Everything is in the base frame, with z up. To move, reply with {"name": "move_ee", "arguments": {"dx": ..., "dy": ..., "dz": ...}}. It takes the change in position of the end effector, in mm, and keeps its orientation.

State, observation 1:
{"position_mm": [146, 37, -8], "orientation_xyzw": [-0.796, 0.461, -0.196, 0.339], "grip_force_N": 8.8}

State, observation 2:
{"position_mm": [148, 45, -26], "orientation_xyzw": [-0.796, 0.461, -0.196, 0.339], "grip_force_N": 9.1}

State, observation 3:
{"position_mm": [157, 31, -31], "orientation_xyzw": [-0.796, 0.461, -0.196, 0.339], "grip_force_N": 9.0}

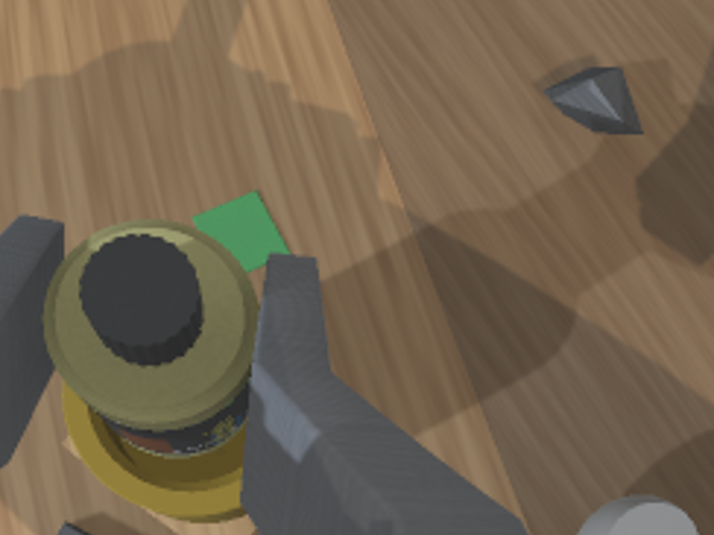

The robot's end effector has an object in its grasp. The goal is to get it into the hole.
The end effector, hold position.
{"name": "move_ee", "arguments": {"dx": 0, "dy": 0, "dz": 0}}
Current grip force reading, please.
9.0 N
